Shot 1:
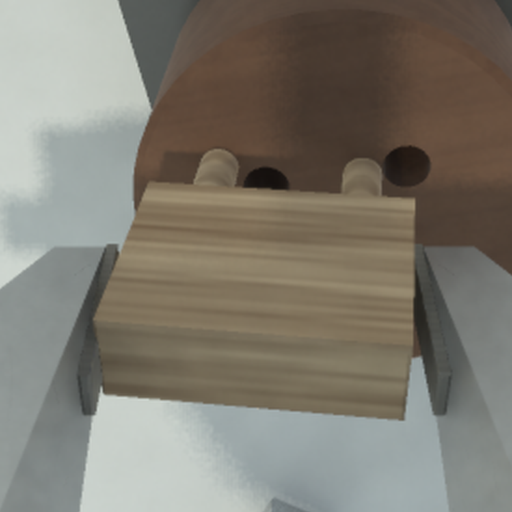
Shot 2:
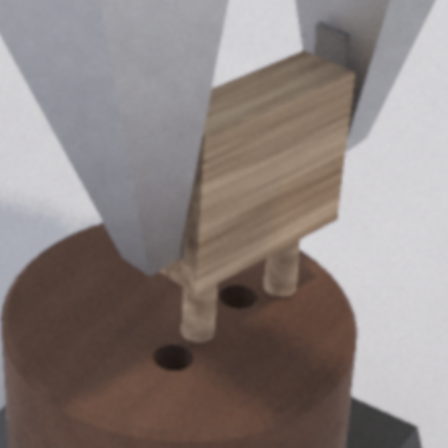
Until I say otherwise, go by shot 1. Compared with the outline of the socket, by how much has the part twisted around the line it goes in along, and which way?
Clockwise, 12.2°.
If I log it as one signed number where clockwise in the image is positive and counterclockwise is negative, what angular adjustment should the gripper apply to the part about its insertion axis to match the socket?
-12.2°
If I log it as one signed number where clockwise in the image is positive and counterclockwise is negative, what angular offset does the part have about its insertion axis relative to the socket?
12.2°
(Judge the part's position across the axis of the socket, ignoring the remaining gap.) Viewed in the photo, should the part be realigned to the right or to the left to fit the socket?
Right
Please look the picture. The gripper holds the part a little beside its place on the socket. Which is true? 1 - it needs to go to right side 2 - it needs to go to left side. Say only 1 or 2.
1
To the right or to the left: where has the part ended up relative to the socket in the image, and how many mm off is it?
To the left, 5.9 mm
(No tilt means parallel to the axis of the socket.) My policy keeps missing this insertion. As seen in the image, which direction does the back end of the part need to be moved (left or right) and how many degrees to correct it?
Right, 2.6 degrees
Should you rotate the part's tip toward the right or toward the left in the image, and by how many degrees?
Toward the left, 2.6°
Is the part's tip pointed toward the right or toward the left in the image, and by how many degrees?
Toward the right, 2.6°
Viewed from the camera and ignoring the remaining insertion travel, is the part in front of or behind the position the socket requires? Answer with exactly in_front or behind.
in_front
